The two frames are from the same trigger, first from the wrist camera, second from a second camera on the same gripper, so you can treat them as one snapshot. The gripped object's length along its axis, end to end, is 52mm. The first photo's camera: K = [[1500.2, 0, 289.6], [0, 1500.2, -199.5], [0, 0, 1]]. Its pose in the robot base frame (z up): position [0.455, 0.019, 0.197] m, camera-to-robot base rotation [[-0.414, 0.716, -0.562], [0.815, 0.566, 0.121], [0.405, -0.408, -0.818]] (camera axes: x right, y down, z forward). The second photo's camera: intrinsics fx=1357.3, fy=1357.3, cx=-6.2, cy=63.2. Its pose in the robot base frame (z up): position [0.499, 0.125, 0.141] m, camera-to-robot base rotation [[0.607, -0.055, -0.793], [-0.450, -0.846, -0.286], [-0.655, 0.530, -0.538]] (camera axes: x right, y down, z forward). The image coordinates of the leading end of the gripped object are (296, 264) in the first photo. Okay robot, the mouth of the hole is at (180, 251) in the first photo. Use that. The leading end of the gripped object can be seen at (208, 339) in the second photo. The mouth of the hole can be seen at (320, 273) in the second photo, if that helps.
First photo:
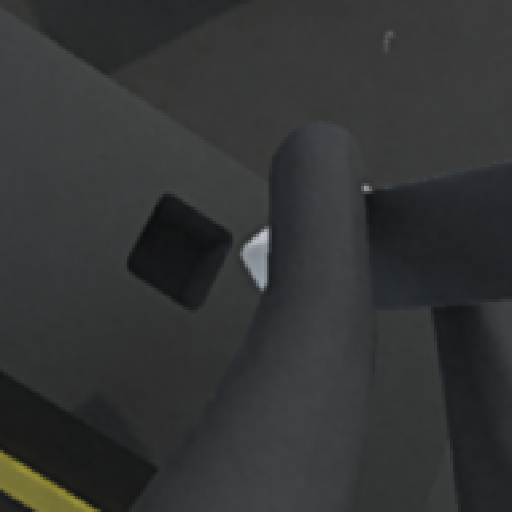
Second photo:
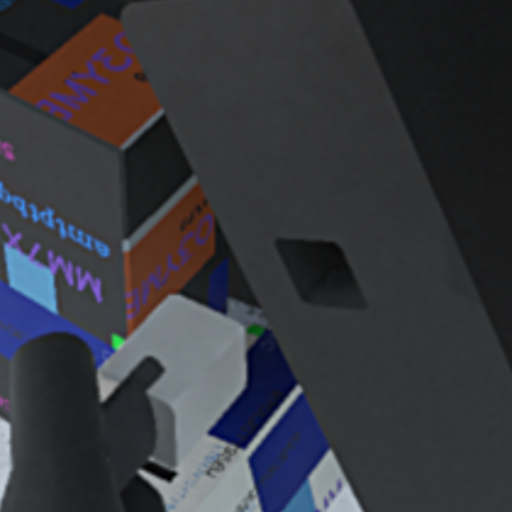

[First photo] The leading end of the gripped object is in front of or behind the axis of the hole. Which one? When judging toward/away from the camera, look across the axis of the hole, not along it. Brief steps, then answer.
The first photo: tip at (296, 264), hole at (180, 251)
The second photo: tip at (208, 339), hole at (320, 273)
Let g be the gap along the axis, d the offset away from the first photo's camera, and s the offset downward in the first photo
s ≈ 5.1 mm
In the first photo it looks 8.8 mm out along the axis: 0.37 g + 0.93 d - 0.04 s = 8.8
In the second photo it looks 11.4 mm out along the axis: 0.81 g + 0.13 d - 0.58 s = 11.4
Solving: g = 17.3 mm, d = 2.8 mm
Answer: Behind

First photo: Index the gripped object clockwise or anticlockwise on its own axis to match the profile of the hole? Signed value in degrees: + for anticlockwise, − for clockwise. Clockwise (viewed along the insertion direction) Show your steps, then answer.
Across its tip, its midline runs from (272, 225) to (321, 303)
Matched to the hole, that would run from (261, 240) to (332, 288)
So it's rolled about 25° clockwise
Answer: 25

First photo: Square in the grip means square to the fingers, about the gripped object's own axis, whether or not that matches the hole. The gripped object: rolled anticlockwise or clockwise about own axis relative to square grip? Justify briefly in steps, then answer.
Across its tip, its midline runs from (272, 225) to (321, 303)
Square in the fingers, that would run from (261, 240) to (332, 288)
So it's rolled about 25° clockwise
Answer: Clockwise

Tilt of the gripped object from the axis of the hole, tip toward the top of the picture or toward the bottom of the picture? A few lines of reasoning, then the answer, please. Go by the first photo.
Tip at (296, 264)
30 mm back along its center line: (477, 236)
If it were straight, that would be at (469, 199)
The difference has a component of 37.9 px toward the bottom of the picture
At about 14.74 px/mm, that's 37.9 / 14.74 = 2.6 mm
Its back end leans asin(2.6 / 30) = 5° that way, so its tip points toward the top of the picture
Answer: Up
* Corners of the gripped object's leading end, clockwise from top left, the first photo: (239, 252), (305, 200), (353, 276), (288, 331)
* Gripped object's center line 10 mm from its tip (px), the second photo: (148, 406)
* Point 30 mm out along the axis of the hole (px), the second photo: (145, 478)
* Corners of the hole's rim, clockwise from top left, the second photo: (270, 237), (338, 241), (371, 311), (303, 304)
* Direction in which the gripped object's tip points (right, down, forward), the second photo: [0.64, -0.48, 0.61]
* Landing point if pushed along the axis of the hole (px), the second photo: (306, 229)
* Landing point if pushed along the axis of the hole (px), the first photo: (224, 292)
